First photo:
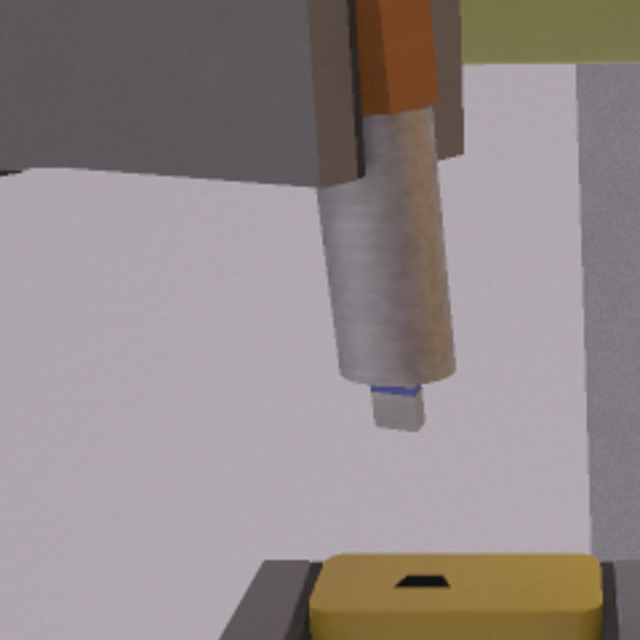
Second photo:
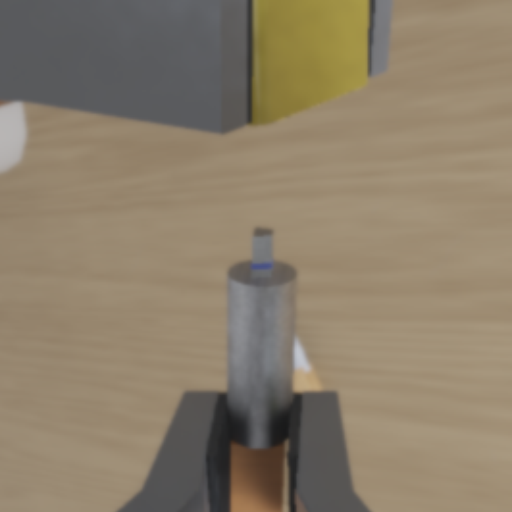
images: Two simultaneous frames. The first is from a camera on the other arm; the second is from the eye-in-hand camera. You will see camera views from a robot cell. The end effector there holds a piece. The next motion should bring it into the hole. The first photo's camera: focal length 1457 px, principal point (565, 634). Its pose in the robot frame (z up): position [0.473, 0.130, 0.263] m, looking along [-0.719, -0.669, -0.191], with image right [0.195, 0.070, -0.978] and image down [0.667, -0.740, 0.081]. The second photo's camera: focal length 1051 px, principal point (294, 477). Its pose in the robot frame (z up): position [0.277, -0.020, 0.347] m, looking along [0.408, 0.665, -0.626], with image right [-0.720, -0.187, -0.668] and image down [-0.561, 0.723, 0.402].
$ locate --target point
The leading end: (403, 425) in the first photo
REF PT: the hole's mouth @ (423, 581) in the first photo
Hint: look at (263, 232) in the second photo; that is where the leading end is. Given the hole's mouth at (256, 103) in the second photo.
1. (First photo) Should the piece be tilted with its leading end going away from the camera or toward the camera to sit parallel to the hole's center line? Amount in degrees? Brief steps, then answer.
If it were straight, the piece would be seen about 72° from end-on
It's seen about 71° from end-on
Its tail end leans 72 - 71 = 1° toward the camera, so its leading end points away from the camera
Final answer: toward, 1°

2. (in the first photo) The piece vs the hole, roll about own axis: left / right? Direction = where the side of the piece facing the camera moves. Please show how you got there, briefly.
Across its leading end, its midline runs from (383, 422) to (424, 428)
Matched to the hole, that would run from (379, 426) to (428, 424)
So it's rolled about 28° left
Final answer: left

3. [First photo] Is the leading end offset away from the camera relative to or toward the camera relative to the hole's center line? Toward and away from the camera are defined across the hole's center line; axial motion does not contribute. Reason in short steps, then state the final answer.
The first photo: leading end at (403, 425), hole at (423, 581)
The second photo: leading end at (263, 232), hole at (256, 103)
Let g be the gap along the axis, d the offset away from the first photo's camera, and s the offset to the right in the first photo
s ≈ -1.2 mm
In the first photo it looks 15.1 mm out along the axis: 0.91 g + 0.4 d = 15.1
In the second photo it looks 0.3 mm across the axis (right is positive): 0.78 d + 0.62 s = 0.3
Solving: g = 16.0 mm, d = 1.3 mm
Final answer: away

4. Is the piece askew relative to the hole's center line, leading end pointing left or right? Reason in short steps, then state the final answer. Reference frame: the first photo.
Leading end at (403, 425)
30 mm back along its center line: (367, 98)
If it were straight, that would be at (387, 96)
The difference has a component of 19.6 px left
At about 11.52 px/mm, that's 19.6 / 11.52 = 1.7 mm
Its tail end leans asin(1.7 / 30) = 3° that way, so its leading end points right
Final answer: right
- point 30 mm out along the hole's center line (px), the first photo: (409, 282)
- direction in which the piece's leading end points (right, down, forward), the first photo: [0.05, 0.88, 0.46]
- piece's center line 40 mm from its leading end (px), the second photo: (258, 494)
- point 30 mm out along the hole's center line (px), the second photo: (264, 326)
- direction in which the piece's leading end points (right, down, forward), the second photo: [0.03, -0.87, -0.49]
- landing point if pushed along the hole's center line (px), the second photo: (259, 106)
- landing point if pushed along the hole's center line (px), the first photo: (411, 576)
